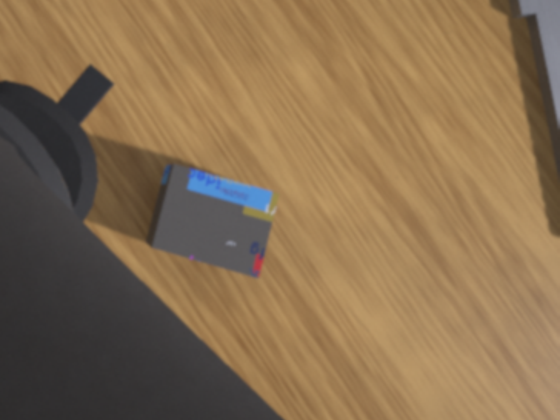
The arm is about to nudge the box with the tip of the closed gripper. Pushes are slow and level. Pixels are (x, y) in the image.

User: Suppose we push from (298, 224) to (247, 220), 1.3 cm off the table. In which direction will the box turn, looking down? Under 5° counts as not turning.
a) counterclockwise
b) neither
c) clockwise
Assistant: b
